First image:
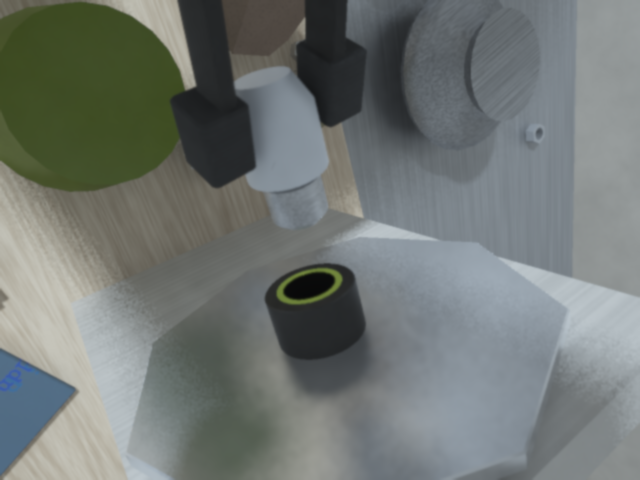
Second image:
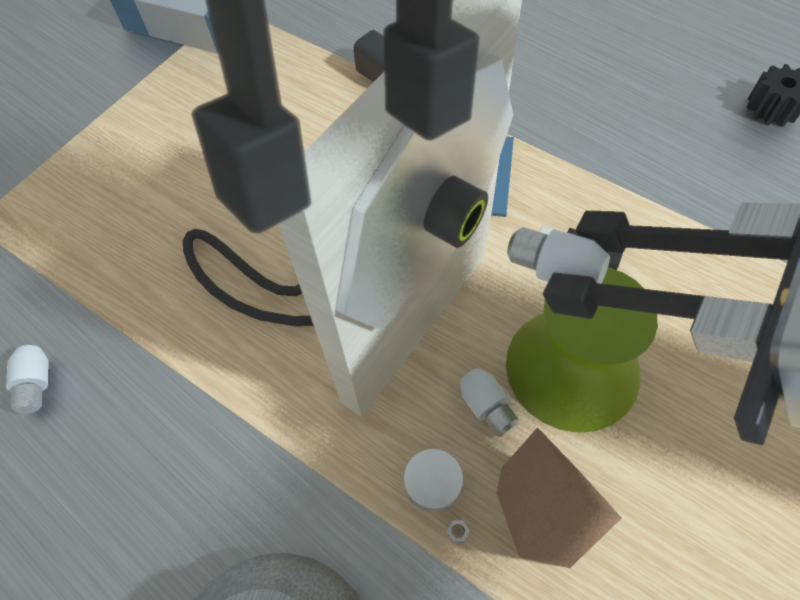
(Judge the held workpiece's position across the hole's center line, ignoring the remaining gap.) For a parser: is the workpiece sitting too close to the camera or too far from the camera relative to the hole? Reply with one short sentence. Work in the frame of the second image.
It is too close to the camera.

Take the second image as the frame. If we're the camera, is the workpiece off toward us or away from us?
toward us

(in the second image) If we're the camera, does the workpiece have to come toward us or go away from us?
away from us

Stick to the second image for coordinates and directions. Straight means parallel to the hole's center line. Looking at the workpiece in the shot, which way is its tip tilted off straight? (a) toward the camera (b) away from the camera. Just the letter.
b

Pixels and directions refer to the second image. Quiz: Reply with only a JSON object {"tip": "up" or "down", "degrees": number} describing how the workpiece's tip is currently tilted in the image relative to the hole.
{"tip": "down", "degrees": 10.2}

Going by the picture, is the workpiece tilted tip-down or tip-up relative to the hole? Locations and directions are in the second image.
tip-down

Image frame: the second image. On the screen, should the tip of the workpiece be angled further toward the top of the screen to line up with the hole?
Yes
